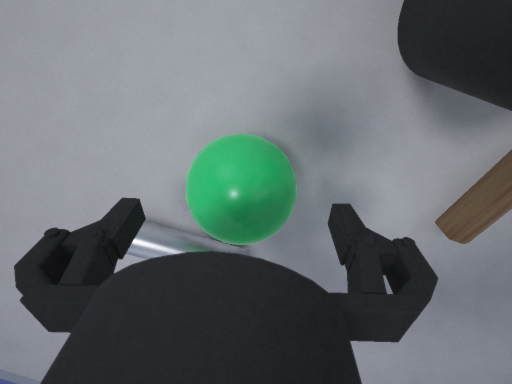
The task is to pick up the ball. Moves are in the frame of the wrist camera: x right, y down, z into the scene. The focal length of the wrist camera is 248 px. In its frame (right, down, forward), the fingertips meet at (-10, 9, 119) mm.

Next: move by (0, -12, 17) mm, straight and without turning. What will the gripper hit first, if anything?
Nothing

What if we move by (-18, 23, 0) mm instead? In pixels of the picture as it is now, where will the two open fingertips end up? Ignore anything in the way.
(105, 256) and (292, 261)

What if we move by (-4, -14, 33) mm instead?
(160, 181) and (306, 185)

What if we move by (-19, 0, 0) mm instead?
(103, 208) and (289, 213)

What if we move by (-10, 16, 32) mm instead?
(149, 232) and (297, 236)
